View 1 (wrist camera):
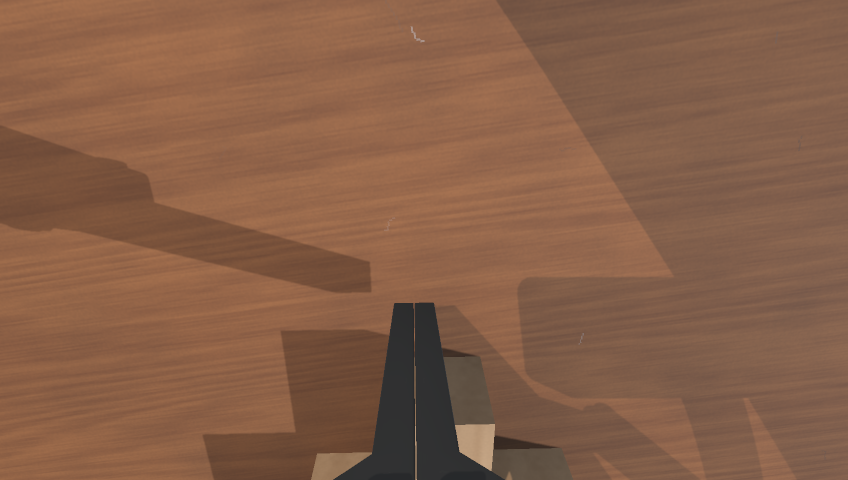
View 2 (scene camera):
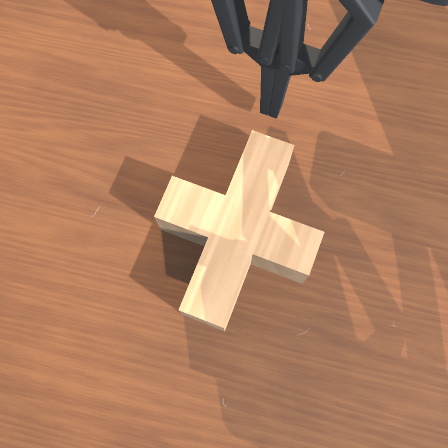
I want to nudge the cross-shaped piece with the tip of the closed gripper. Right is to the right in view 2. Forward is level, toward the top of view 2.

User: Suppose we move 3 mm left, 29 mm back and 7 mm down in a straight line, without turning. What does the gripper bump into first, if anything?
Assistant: The cross-shaped piece
